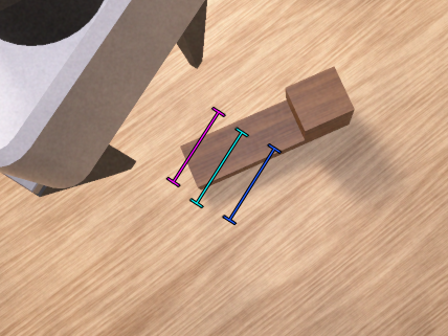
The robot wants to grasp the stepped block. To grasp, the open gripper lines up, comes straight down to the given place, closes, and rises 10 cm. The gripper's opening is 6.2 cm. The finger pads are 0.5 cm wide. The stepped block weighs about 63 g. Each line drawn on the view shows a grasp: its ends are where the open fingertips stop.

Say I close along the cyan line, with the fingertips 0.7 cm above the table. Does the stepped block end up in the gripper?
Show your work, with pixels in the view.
Open fingertips: (196, 203) and (241, 132)
Way in: a finger hits the stepped block at (238, 128).
Answer: No.
